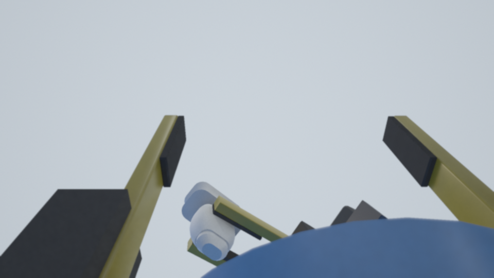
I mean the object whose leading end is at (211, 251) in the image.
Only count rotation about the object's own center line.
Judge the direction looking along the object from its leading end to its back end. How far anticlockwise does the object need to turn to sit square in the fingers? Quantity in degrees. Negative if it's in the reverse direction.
5

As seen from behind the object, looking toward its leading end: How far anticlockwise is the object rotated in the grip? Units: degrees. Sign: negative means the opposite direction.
5
